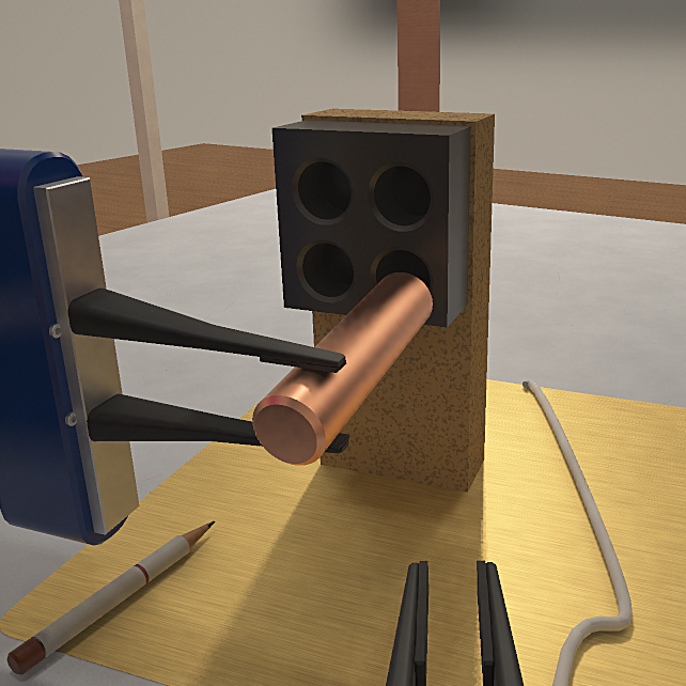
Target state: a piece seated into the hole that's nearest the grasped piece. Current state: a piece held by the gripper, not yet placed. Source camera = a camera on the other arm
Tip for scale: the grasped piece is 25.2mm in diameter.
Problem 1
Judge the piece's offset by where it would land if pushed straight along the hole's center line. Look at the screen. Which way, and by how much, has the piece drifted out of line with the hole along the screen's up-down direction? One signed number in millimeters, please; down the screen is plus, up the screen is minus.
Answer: +3.8 mm
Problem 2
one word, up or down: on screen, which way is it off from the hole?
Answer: down
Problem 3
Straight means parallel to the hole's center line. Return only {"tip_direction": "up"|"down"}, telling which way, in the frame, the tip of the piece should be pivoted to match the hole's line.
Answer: {"tip_direction": "down"}
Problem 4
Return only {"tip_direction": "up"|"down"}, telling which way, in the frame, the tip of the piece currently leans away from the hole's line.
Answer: {"tip_direction": "up"}
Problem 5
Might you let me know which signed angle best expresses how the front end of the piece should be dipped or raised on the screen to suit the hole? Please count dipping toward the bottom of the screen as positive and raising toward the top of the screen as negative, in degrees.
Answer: +5°
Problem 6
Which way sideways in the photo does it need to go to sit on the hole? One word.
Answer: left
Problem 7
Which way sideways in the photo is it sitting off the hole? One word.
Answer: right
